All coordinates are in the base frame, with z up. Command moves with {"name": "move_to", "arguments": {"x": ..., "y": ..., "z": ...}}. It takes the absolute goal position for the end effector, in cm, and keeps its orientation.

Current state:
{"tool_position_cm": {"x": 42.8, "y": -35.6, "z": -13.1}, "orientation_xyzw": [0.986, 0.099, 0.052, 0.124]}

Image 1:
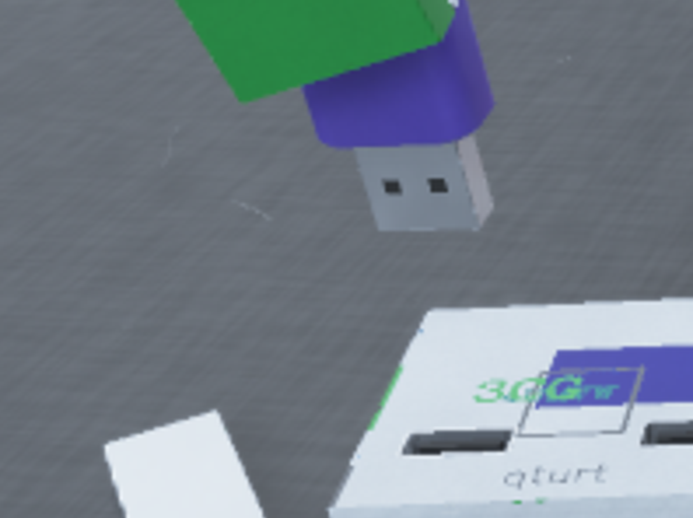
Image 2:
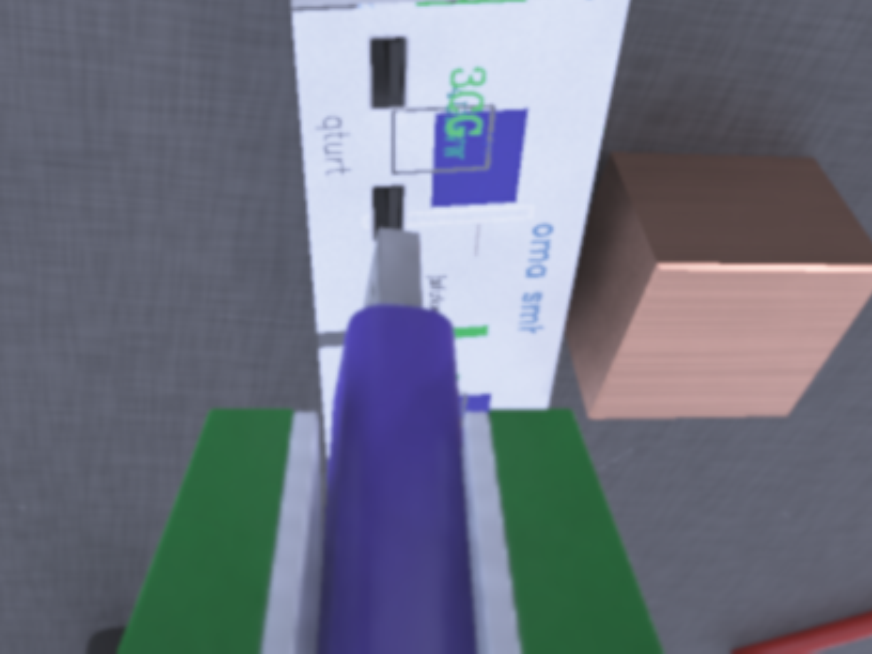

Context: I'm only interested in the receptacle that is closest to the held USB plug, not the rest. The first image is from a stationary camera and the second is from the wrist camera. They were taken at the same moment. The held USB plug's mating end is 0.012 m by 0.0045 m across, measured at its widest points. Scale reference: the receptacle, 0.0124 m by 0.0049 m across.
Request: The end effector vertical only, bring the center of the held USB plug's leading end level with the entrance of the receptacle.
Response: {"name": "move_to", "arguments": {"x": 42.8, "y": -35.6, "z": -16.0}}
